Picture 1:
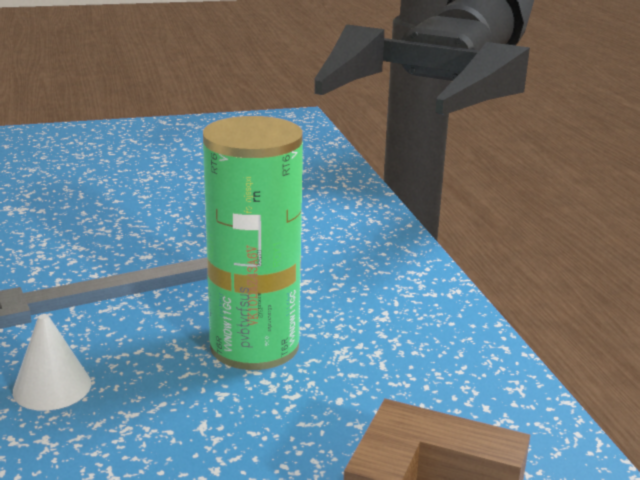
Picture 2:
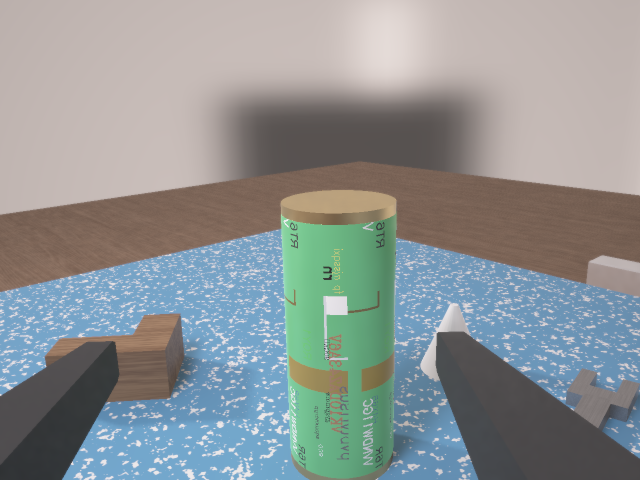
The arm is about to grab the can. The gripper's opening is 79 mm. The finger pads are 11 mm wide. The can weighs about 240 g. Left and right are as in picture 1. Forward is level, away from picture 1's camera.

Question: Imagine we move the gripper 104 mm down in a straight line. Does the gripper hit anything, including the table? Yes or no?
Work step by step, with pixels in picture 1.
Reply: Path of the gripper's tip: (377, 96) to (369, 241)
Height above the table: 122 mm to 18 mm
After 94 mm, the body of the gripper hits the table at (444, 180).
Answer: Yes
